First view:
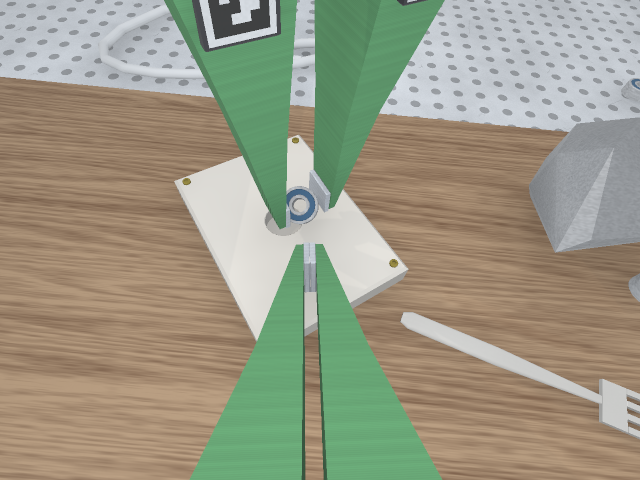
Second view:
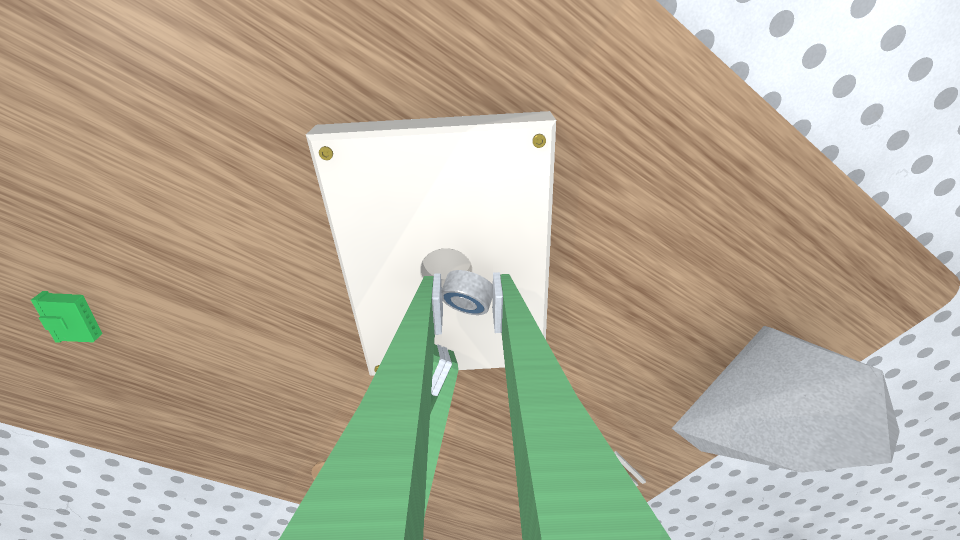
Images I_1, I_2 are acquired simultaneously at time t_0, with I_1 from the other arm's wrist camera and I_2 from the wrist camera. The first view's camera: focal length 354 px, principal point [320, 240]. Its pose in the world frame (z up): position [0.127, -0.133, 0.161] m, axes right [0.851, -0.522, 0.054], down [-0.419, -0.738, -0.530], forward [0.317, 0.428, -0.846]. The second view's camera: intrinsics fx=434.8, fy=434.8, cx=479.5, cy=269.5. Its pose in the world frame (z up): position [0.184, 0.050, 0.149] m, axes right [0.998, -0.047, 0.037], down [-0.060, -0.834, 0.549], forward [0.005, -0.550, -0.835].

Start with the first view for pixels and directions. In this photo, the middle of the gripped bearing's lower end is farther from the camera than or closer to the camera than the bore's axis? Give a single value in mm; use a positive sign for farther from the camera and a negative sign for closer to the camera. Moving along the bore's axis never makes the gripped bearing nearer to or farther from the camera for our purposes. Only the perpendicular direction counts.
3.0
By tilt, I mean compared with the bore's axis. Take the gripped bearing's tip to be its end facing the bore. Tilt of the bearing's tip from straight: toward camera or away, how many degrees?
Away, 33°
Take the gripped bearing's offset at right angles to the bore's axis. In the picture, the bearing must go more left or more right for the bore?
More left
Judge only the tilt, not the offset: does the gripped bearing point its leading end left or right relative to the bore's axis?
Right
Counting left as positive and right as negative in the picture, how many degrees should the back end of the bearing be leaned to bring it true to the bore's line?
-6°
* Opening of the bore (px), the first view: [283, 219]
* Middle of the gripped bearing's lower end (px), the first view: [300, 206]
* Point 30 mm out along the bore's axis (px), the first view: [281, 180]
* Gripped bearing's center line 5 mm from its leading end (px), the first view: [299, 205]
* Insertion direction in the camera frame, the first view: [-0.05, 0.53, 0.85]
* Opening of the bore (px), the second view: [446, 271]
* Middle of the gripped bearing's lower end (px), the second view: [470, 283]
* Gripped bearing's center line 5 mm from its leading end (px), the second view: [466, 295]
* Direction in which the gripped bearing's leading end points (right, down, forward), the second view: [0.30, -0.84, 0.46]
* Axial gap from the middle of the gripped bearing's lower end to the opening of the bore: 7.1 mm
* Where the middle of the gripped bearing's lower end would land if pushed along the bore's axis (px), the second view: [470, 272]
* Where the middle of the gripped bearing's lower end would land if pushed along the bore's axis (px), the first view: [300, 214]
